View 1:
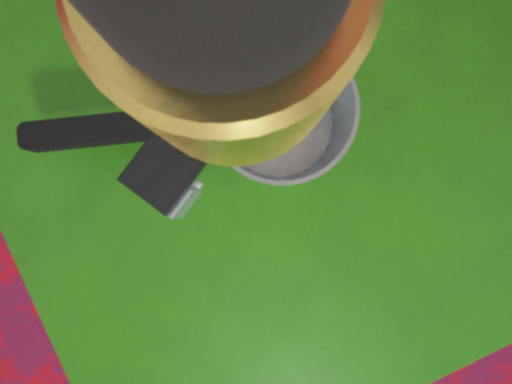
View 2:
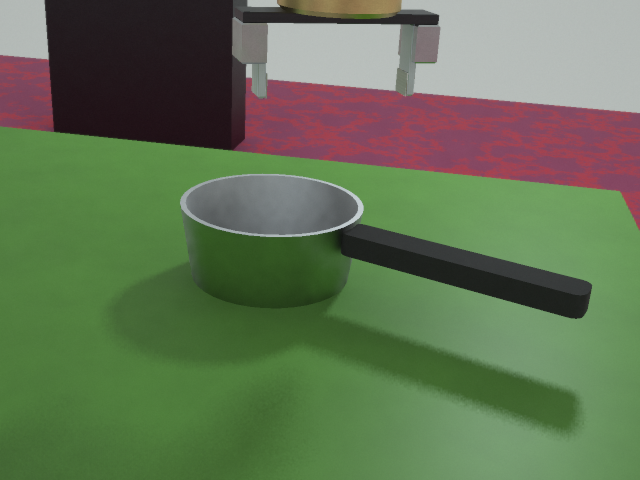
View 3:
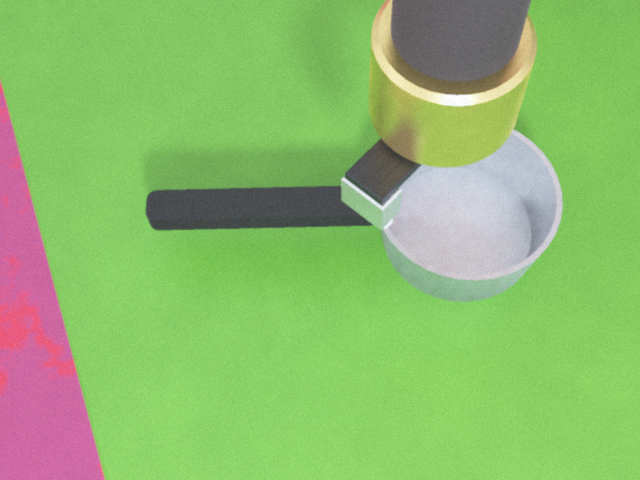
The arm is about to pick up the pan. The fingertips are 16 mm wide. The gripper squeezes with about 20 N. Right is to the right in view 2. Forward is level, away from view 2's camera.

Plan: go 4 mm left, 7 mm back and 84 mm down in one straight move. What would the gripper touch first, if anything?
Nothing
